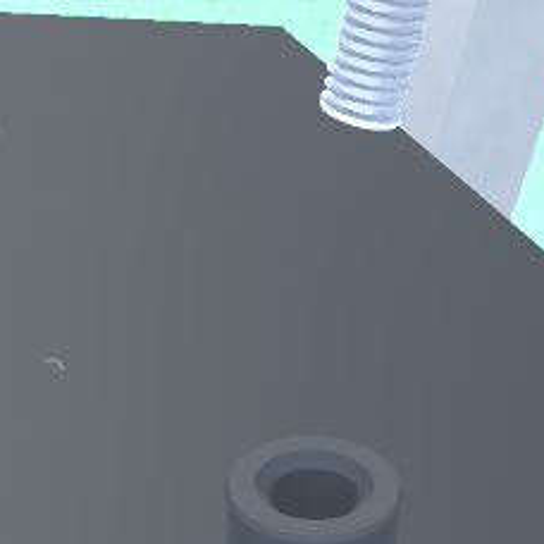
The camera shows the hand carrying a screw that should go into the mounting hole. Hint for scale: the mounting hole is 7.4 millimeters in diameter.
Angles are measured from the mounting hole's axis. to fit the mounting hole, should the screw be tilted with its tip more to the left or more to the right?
right
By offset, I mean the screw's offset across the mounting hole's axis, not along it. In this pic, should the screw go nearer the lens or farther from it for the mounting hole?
Nearer
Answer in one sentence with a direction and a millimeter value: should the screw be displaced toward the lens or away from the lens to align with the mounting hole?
It should be displaced 3.5 mm toward the lens.
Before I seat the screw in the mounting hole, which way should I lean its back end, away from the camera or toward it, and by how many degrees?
Toward the camera, by 5 degrees.
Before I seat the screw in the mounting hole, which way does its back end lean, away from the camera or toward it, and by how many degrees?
Away from the camera, by 5 degrees.
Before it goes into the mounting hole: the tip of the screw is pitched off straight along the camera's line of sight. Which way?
Toward the lens
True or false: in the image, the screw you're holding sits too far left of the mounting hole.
False
